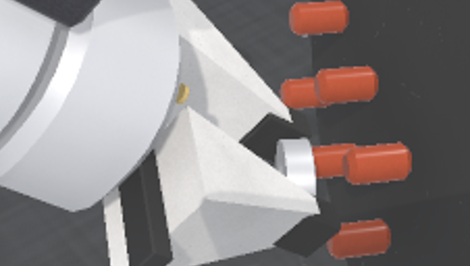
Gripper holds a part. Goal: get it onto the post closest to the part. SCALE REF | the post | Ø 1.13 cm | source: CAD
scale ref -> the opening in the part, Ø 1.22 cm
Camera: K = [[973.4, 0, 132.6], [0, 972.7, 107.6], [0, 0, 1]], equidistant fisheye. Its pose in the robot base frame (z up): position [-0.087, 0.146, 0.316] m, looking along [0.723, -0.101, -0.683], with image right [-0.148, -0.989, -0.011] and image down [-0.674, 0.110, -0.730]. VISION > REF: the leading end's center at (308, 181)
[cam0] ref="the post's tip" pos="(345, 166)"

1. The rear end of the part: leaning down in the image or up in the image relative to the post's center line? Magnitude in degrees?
up, 2.9 degrees

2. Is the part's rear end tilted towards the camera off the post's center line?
no

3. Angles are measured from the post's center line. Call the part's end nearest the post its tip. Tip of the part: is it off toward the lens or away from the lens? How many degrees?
Toward the lens, 4.7°

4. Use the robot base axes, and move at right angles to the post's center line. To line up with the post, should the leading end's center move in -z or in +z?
+z

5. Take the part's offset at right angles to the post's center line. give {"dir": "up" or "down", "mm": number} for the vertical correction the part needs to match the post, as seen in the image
{"dir": "up", "mm": 3}

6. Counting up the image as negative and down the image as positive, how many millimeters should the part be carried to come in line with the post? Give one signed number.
-3 mm

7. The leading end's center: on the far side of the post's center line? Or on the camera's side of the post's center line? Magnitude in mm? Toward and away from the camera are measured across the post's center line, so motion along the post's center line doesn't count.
Unclear from this view: somewhere between 1 mm to the far side and 11 mm to the far side. I'd look again from closer, or from another side.

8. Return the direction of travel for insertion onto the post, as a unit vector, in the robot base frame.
[-0.04, -1.00, 0.00]

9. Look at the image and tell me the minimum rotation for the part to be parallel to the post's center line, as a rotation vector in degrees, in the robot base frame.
[2, 0, 5]

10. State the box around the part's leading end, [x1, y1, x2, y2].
[301, 138, 316, 225]

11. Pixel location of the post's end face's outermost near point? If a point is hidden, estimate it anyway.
(349, 166)

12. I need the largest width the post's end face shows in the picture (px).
24 px

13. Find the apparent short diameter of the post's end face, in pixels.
7 px

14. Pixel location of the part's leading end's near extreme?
(316, 181)

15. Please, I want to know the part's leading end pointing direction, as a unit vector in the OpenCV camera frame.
[1.00, -0.04, -0.01]

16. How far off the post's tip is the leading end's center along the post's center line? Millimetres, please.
11 mm

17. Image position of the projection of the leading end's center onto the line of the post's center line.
(310, 170)

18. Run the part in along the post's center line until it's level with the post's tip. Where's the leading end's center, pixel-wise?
(343, 178)

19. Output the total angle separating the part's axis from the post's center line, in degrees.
5.5 degrees
